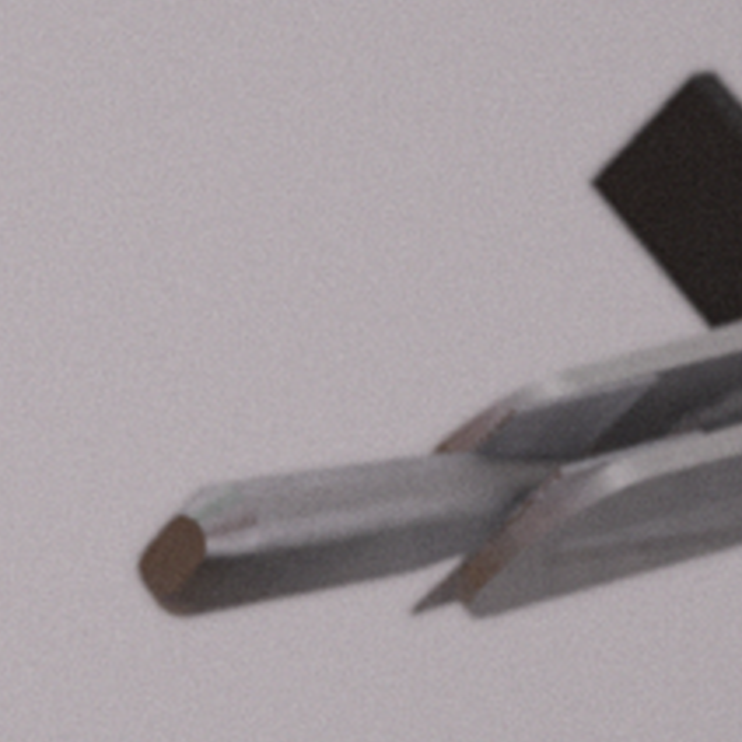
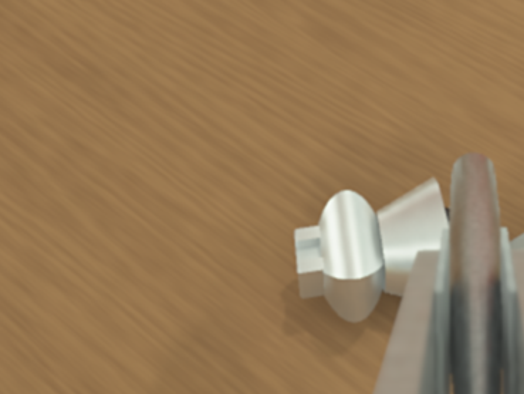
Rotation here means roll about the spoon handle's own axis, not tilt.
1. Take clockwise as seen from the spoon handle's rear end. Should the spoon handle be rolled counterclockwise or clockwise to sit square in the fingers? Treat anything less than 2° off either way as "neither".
counterclockwise
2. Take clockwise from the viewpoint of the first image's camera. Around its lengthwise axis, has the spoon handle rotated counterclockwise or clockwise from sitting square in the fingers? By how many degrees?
counterclockwise, 5°
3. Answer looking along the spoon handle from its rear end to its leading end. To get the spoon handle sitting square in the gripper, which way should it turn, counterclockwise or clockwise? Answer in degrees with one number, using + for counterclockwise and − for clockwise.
+5
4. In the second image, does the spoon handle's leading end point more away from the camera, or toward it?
away
